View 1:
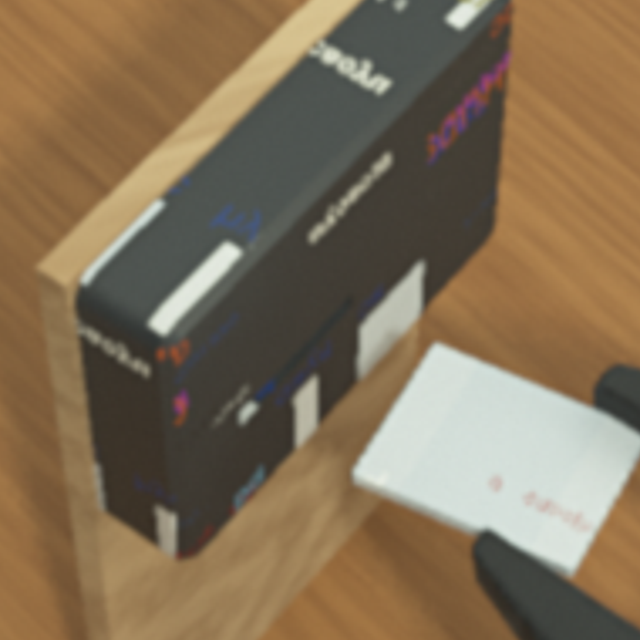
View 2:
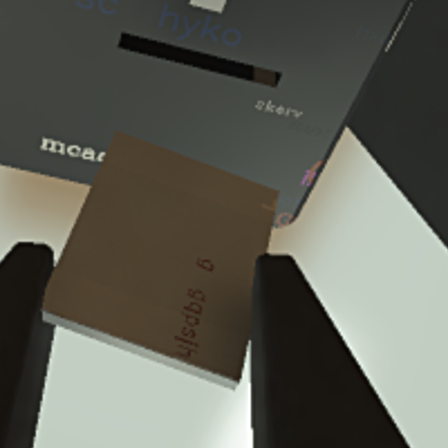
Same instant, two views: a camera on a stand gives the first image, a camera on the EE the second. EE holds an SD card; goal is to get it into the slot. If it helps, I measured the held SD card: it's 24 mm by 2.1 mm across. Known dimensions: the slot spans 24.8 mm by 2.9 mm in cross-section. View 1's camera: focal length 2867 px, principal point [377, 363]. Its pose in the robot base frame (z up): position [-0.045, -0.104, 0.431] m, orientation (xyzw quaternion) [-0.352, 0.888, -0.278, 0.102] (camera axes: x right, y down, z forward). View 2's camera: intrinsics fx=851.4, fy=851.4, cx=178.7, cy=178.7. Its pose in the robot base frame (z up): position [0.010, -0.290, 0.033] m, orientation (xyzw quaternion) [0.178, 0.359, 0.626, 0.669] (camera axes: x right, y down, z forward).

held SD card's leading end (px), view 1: [393, 411]
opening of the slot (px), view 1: [297, 358]
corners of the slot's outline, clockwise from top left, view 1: [352, 294], [351, 306], [241, 424], [240, 412]
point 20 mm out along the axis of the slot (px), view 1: [414, 432]
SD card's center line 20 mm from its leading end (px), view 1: [528, 469]
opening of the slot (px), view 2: [200, 60]
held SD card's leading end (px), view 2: [196, 165]
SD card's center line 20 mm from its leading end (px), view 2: [162, 271]
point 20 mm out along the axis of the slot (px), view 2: [194, 149]
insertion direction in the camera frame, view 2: [0.06, -0.69, 0.72]
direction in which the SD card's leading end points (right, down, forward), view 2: [0.22, -0.66, 0.72]
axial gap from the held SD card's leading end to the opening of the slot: 17.5 mm
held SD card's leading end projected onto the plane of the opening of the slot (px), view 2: [201, 87]
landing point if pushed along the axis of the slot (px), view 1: [290, 345]

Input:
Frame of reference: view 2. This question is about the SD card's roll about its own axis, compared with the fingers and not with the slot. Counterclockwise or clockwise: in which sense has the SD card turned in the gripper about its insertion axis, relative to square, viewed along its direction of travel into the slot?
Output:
Clockwise

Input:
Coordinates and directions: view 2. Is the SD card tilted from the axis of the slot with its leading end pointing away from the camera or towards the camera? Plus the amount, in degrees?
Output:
1.0° away

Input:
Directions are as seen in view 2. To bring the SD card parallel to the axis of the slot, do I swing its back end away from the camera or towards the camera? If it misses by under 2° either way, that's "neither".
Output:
neither

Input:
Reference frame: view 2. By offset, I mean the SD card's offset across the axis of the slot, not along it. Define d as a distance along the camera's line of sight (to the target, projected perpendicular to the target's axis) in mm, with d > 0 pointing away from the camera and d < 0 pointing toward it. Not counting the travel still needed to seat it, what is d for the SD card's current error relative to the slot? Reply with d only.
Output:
5.0

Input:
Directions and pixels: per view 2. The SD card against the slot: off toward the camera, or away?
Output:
away

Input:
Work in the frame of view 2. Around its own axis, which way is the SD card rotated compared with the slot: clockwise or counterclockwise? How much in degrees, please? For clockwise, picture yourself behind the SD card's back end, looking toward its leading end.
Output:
1.1° clockwise

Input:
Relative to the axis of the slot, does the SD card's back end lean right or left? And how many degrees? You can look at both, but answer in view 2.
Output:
9.4° left

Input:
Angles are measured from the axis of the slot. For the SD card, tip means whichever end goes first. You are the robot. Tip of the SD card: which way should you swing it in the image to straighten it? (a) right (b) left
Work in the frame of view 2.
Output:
b

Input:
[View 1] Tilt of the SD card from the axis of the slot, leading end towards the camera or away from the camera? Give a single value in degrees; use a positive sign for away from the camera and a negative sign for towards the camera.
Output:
-3.6
